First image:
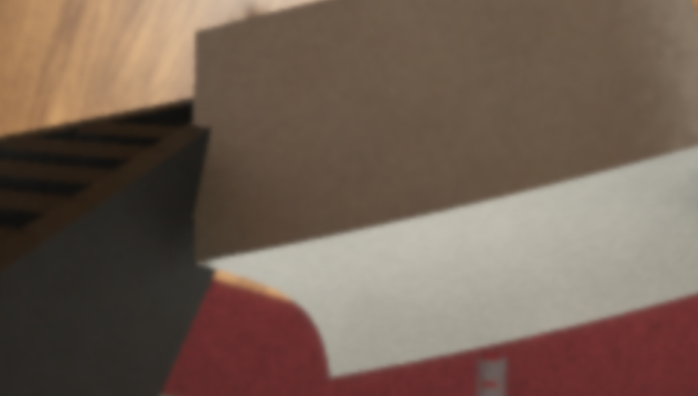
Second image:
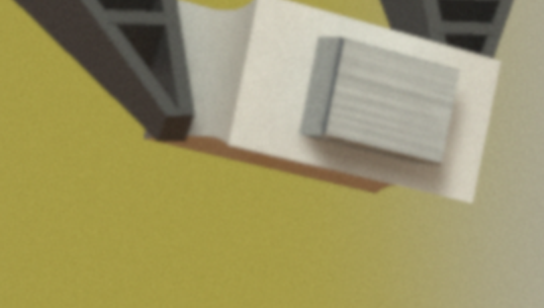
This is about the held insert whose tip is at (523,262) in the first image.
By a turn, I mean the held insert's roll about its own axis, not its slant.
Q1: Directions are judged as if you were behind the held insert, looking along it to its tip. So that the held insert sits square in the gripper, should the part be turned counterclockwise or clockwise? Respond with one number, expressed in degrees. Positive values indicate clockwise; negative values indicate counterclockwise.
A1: 12
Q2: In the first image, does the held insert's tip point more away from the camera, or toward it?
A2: away
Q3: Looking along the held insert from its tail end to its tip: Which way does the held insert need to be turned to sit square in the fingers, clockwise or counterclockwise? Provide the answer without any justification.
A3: clockwise
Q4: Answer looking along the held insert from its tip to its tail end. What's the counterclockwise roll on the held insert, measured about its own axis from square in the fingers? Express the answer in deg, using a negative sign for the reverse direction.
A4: -12
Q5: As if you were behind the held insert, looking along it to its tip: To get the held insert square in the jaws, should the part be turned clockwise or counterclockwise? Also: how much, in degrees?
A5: clockwise, 12°
